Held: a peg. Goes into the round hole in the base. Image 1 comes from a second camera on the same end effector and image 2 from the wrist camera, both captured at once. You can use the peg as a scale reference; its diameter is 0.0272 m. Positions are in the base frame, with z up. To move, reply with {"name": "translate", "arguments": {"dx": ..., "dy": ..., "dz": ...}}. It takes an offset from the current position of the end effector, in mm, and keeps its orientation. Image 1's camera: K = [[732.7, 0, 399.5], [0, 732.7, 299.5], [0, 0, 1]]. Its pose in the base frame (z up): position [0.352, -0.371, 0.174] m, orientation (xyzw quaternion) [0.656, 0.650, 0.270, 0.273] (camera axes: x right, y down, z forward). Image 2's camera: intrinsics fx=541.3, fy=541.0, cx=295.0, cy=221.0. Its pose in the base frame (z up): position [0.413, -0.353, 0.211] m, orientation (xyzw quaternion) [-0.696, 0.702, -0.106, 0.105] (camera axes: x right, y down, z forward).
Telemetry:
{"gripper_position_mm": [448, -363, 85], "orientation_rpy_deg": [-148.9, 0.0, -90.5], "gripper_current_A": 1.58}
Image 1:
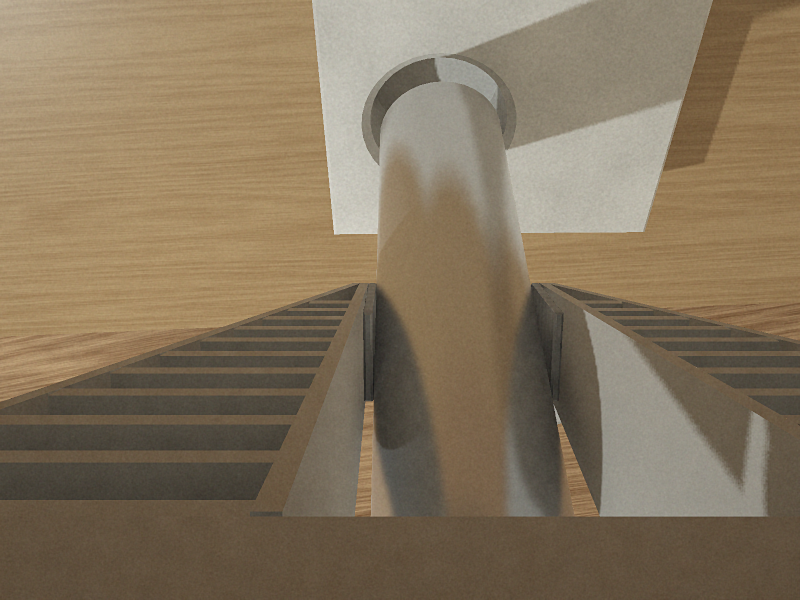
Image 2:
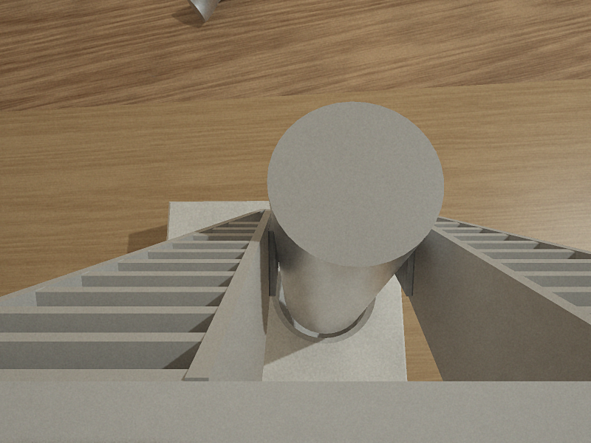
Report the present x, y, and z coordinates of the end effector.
[448, -363, 85]
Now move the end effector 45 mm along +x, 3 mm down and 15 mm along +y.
{"name": "translate", "arguments": {"dx": 45, "dy": 15, "dz": -3}}
